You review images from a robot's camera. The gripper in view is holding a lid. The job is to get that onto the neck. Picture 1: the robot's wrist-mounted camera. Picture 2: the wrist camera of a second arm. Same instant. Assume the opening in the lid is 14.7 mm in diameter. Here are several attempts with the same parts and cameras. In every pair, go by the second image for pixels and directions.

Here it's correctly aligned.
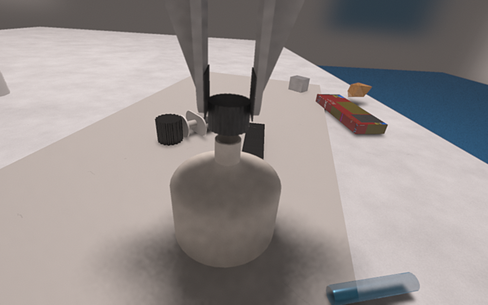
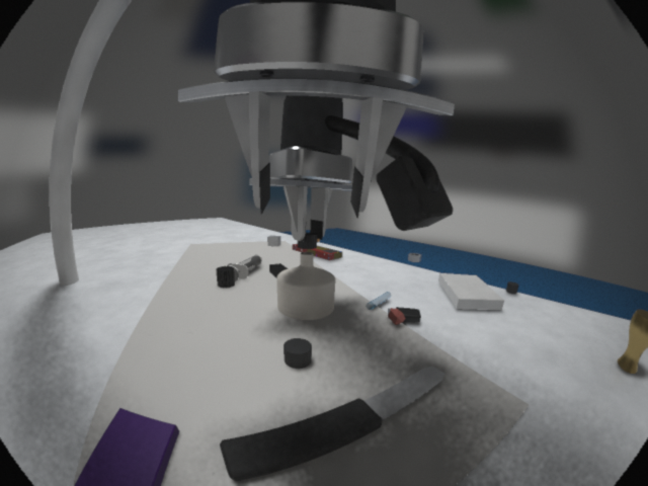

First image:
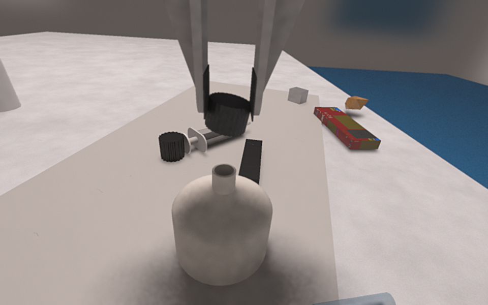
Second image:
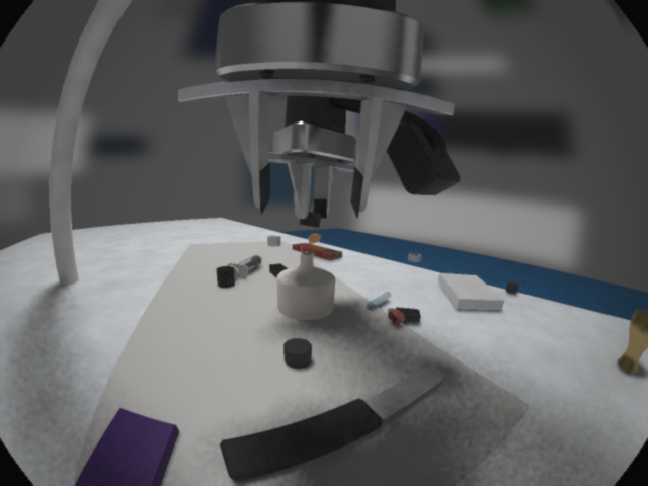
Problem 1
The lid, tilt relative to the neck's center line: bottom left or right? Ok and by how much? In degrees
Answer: Left, 8 degrees

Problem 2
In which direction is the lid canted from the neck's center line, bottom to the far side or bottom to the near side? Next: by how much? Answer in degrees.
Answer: Near side, 6 degrees

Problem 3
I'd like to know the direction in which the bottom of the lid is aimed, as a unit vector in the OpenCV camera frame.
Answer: [-0.17, 0.98, 0.07]

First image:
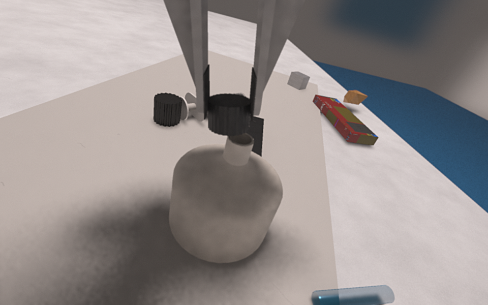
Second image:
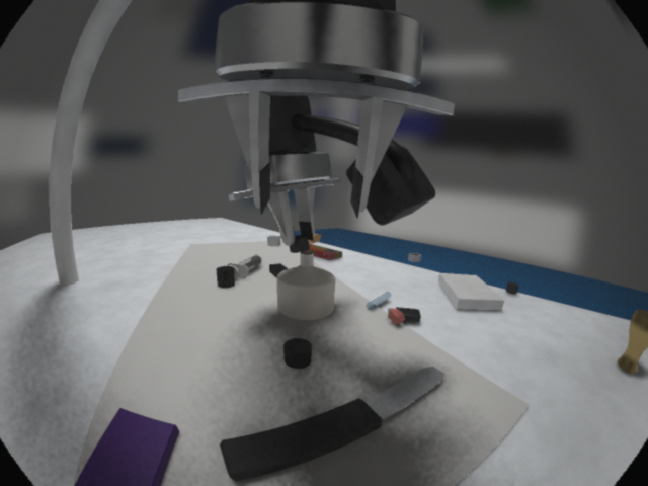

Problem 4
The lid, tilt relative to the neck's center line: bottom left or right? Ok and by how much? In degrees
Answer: Right, 10 degrees

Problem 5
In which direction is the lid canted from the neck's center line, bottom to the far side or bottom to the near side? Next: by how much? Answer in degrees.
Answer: Far side, 2 degrees

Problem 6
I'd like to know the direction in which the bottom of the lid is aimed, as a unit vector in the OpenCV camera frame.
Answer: [0.14, 0.96, 0.23]

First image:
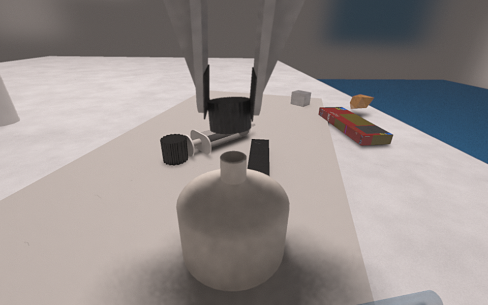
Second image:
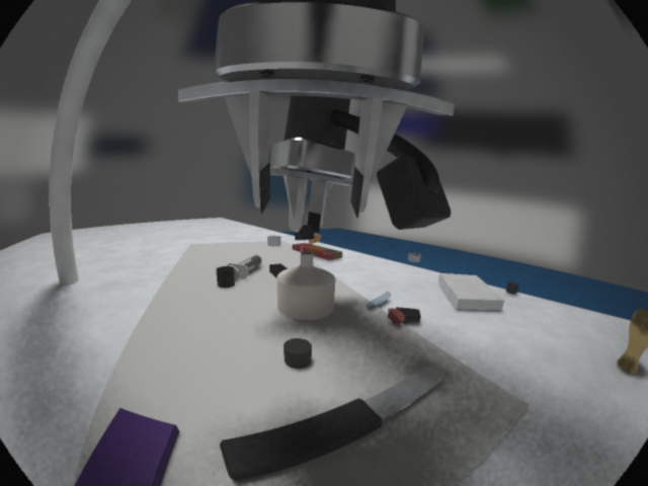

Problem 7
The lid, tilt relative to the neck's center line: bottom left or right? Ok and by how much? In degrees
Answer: Right, 6 degrees

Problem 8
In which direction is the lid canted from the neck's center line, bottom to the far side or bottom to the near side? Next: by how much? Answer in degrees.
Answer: Near side, 3 degrees

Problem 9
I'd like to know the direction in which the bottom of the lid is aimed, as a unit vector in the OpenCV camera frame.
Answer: [0.07, 0.99, 0.15]

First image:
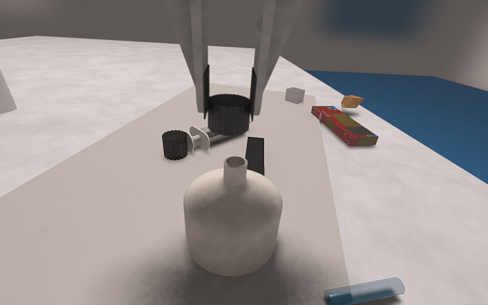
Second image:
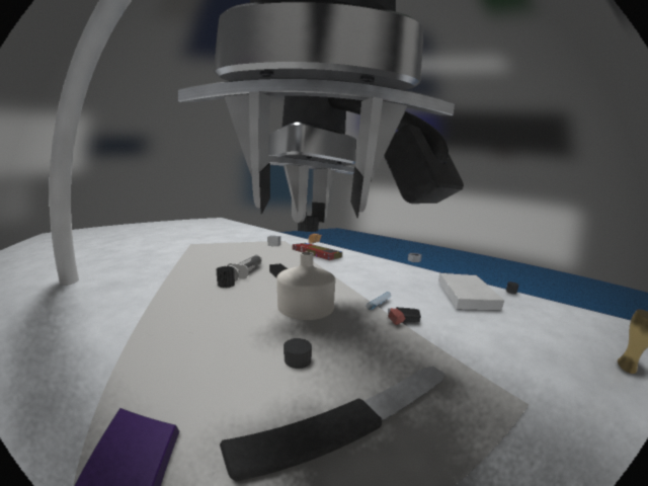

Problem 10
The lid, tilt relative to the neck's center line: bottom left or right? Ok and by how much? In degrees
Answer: 0 degrees

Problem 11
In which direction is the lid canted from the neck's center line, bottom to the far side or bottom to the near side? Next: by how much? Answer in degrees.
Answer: 0 degrees

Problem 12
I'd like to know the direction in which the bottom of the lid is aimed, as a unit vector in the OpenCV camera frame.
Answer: [-0.04, 0.98, 0.18]
